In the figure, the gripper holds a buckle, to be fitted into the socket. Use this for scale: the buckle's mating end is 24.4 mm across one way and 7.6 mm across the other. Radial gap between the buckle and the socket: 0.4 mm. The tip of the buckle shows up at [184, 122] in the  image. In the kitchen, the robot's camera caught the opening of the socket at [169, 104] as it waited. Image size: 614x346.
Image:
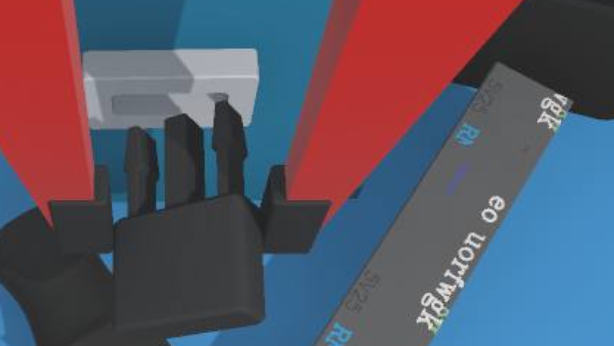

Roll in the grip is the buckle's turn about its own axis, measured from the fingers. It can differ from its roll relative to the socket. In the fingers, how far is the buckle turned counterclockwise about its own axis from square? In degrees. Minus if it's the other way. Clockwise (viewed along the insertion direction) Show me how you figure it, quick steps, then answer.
Across its leading end, its midline runs from [136, 136] to [234, 108]
Square in the fingers, that would run from [129, 122] to [239, 122]
So it's rolled about 30° counterclockwise
Final answer: +30
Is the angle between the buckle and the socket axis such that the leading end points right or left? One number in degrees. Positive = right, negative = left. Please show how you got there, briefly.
Leading end at [184, 122]
30 mm back along its center line: [186, 263]
If it were straight, that would be at [189, 261]
The difference has a component of 3.2 px left
At about 5.34 px/mm, that's 3.2 / 5.34 = 0.6 mm
Its tail end leans asin(0.6 / 30) = 1° that way, so its leading end points right
Final answer: +1
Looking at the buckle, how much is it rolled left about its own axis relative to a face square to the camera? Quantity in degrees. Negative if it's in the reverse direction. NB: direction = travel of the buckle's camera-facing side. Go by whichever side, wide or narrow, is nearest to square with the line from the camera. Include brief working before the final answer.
Across its leading end, its midline runs from [136, 136] to [234, 108]
Square to the camera, that would run from [129, 124] to [239, 121]
So it's rolled about 28° left
Final answer: +28
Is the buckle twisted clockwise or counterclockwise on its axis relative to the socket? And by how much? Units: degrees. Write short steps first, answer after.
Across its leading end, its midline runs from [136, 136] to [234, 108]
Matched to the socket, that would run from [129, 122] to [239, 122]
So it's rolled about 30° counterclockwise
Final answer: counterclockwise, 30°
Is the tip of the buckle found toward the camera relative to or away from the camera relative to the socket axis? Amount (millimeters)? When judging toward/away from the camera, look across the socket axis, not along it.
toward, 11.4 mm
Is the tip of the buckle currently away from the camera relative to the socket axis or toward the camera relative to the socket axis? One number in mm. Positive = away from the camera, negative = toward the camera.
-11.4
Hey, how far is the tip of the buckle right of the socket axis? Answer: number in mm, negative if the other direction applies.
+2.8
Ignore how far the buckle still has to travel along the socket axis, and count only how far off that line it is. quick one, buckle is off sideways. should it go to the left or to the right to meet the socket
to the left
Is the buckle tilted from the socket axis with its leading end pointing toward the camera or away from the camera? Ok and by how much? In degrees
toward, 2°
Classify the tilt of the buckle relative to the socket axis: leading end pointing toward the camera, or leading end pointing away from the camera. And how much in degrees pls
toward, 2°
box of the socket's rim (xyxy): [111, 92, 229, 116]
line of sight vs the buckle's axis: 60°
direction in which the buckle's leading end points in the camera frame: [0.00, -0.94, 0.34]
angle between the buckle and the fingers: 90°
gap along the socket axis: 11.7 mm
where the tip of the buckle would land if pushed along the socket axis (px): [182, 73]
